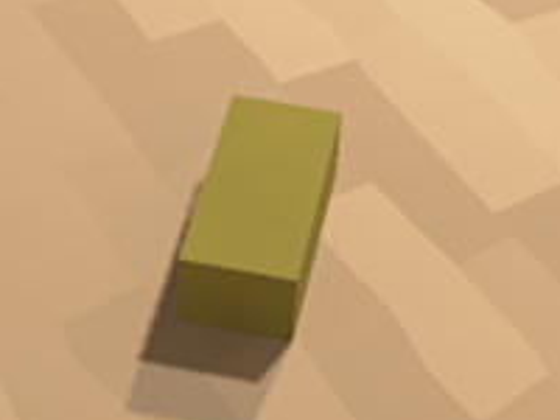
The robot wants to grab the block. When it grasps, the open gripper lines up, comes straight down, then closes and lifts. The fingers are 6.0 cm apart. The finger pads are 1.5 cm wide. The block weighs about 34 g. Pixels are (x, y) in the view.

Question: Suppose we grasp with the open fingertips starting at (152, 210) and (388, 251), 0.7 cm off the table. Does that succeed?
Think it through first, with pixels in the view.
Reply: Way in: clear.
The fingers overlap it by 1.5 cm from their tips.
Width at the pads: 2.8 cm
Once gripped, the pads press on it head-on.
Weight: about 34 g
Center of mass: (261, 214), 0.2 cm horizontally from the middle of where it's gripped
The pads can hold that.
Answer: Yes
